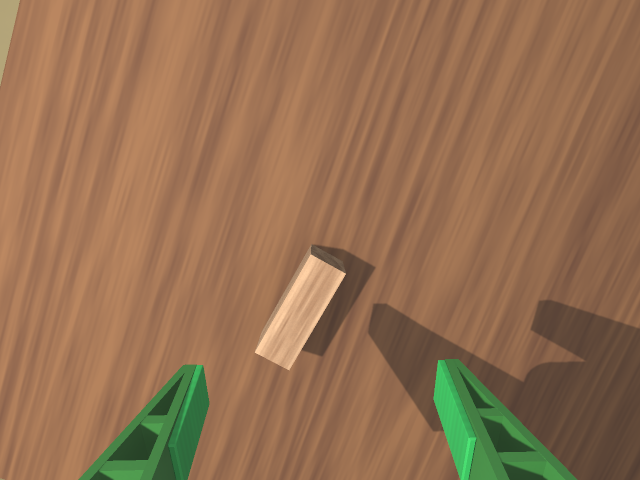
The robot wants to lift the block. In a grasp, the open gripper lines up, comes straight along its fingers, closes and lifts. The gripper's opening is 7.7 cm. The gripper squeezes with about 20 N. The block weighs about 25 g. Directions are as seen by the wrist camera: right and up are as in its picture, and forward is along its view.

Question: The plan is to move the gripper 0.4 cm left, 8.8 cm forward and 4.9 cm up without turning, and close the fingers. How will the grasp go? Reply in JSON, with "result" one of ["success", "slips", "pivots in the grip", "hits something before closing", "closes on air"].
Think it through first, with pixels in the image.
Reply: Open fingertips: (241, 239) and (383, 237)
Their height above the table: 2.4 cm
Way in: clear.
The fingers overlap it by 1.0 cm from their tips.
They meet a corner or a slope.
That's too steep for friction to hold.
Answer: {"result": "slips"}

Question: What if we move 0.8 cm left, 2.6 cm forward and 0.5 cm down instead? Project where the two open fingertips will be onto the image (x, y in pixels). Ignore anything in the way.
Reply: (203, 374) and (396, 370)

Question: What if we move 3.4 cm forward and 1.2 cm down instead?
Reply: (228, 386) and (413, 382)
